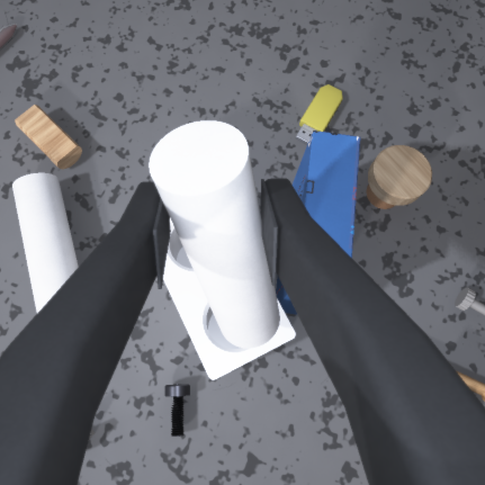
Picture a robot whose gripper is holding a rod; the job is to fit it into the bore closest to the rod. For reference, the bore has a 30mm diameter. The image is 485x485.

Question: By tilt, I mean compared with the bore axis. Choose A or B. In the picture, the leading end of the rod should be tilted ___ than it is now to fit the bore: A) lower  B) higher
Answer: B

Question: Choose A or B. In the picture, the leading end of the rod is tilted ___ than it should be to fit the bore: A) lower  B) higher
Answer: A

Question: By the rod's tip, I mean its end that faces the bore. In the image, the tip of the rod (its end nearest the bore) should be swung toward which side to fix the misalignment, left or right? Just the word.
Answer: left

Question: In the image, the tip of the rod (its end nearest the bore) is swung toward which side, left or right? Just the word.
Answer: right

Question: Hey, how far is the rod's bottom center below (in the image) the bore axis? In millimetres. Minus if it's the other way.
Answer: 2.5

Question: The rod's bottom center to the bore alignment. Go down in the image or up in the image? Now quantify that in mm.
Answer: Up, 2.5 mm
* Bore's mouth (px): (234, 319)
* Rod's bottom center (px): (249, 318)
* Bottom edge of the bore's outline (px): (234, 348)
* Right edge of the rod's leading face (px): (280, 316)
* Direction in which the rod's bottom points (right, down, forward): [0.18, 0.58, 0.80]
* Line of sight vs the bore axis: 7°

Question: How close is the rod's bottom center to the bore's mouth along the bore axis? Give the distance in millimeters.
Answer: Can't tell exactly from nearly end-on: about 3 to 29 mm. A side view would help.
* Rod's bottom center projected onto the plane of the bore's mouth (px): (246, 324)
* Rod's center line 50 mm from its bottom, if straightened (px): (257, 303)
